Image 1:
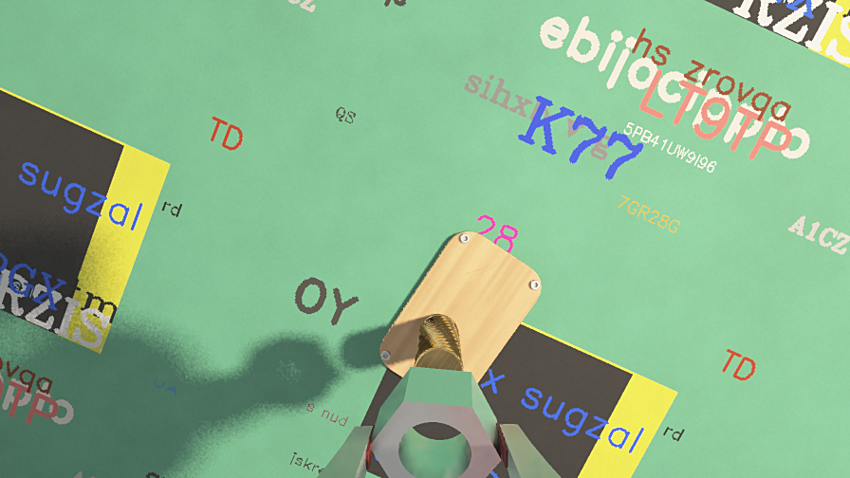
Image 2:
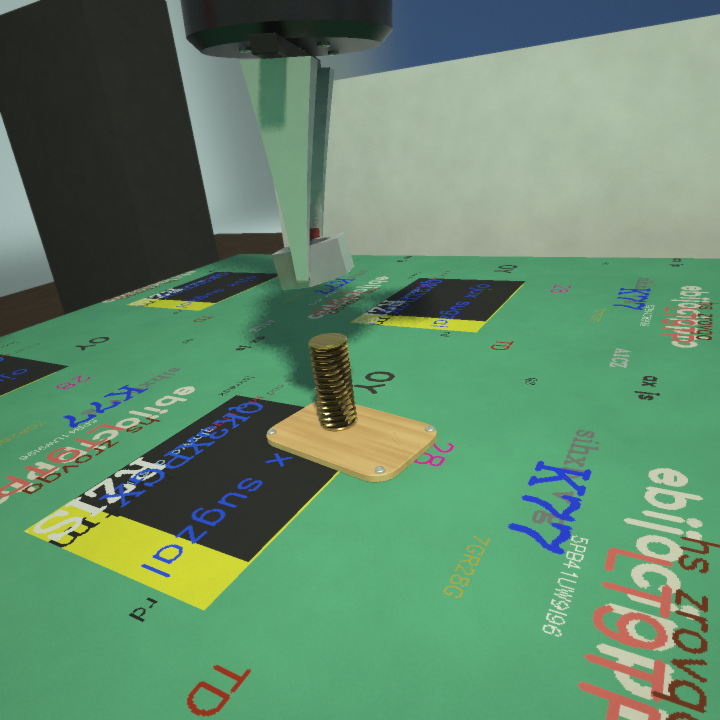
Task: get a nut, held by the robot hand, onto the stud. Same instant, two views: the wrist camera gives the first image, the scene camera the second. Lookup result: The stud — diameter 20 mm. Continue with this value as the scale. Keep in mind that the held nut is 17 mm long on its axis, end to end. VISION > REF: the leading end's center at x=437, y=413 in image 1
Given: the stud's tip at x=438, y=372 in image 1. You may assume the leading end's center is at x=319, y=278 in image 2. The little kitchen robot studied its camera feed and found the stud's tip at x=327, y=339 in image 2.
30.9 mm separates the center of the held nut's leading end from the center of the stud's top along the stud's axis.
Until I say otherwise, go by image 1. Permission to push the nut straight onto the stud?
Not yet. Swing the nut's back end 3° right and 9° closer to the camera, pivoting on its leading end. Then push it straight on.

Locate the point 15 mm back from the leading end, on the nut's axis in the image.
x=435, y=447

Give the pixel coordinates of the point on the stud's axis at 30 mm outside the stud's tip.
x=438, y=411

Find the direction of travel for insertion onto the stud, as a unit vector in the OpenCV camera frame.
[0.03, -0.11, 0.99]

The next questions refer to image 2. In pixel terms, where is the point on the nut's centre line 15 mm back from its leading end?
x=310, y=247

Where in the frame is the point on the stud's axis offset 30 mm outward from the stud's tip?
x=319, y=280

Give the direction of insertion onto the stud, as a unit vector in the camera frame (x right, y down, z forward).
[0.11, 0.92, 0.37]

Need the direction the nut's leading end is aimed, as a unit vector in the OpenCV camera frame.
[0.26, 0.92, 0.30]

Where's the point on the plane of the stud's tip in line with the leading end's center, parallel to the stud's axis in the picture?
x=327, y=339

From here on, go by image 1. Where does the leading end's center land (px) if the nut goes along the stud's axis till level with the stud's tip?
x=438, y=372
